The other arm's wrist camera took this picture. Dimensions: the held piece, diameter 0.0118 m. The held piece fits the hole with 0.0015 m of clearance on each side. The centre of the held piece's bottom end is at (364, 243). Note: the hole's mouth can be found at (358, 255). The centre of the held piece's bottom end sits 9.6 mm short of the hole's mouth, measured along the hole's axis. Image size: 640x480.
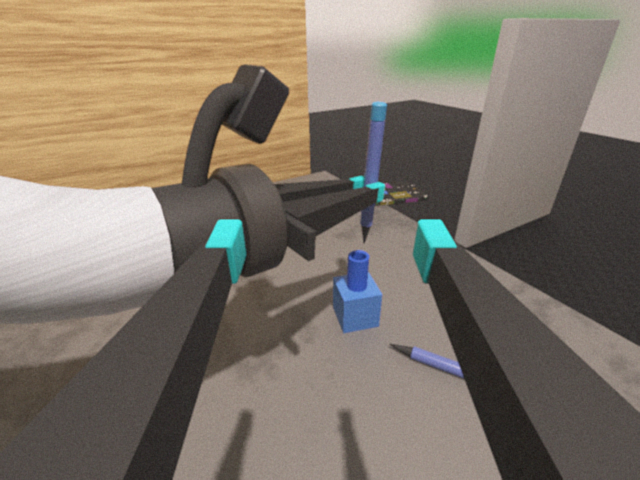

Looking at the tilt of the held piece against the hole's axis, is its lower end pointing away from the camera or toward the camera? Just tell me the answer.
away
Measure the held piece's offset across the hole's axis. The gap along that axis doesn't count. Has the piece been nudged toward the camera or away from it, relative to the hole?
Away from it
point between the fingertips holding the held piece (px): (372, 188)
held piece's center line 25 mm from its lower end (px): (366, 221)
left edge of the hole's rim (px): (350, 255)
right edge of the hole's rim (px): (366, 256)
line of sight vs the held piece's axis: 57°
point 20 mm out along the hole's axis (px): (359, 238)
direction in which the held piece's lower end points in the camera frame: [-0.02, 0.84, 0.55]
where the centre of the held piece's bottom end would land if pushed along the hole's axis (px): (363, 252)
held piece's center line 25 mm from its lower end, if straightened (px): (365, 221)
